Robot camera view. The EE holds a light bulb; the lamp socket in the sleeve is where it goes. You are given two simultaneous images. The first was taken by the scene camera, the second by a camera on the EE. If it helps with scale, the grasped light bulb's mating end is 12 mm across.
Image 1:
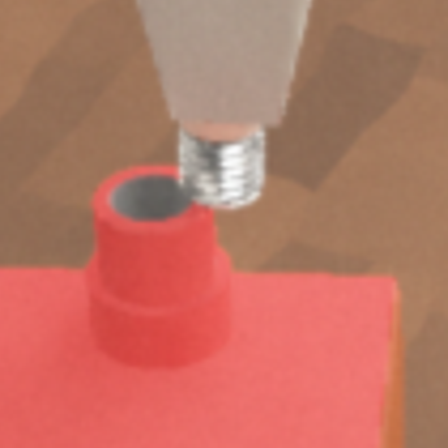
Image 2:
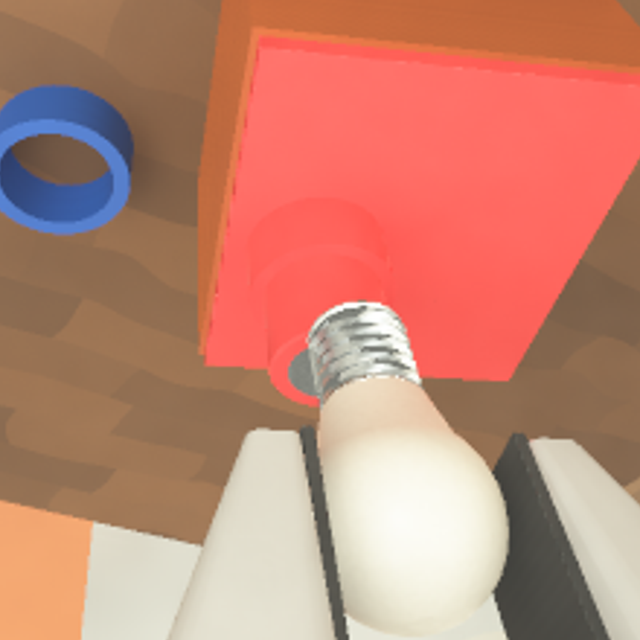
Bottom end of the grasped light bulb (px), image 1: (221, 187)
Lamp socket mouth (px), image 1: (152, 197)
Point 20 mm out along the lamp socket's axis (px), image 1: (142, 78)
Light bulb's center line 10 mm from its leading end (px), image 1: (221, 128)
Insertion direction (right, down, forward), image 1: [0.01, 0.73, 0.68]
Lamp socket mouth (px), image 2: (334, 370)
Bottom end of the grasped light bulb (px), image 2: (355, 332)
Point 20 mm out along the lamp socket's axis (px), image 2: (358, 514)
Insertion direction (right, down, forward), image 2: [-0.04, -0.65, 0.75]
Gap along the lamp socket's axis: 2.0 mm
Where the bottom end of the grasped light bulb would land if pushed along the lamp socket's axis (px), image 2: (352, 319)
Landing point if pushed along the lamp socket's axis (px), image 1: (222, 199)
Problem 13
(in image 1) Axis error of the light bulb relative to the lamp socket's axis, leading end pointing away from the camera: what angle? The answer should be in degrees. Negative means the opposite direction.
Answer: 1.1
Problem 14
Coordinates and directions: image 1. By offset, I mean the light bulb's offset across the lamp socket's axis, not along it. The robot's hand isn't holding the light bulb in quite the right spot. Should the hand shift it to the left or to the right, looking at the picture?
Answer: It should shift it to the left.
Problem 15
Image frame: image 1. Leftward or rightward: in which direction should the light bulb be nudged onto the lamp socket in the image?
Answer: Leftward
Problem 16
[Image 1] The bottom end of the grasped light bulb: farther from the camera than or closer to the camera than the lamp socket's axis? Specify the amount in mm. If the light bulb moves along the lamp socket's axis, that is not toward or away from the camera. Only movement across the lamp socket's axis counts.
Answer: Closer, 1.5 mm
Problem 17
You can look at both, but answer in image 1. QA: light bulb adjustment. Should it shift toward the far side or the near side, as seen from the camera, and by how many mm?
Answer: Far side, 1.5 mm
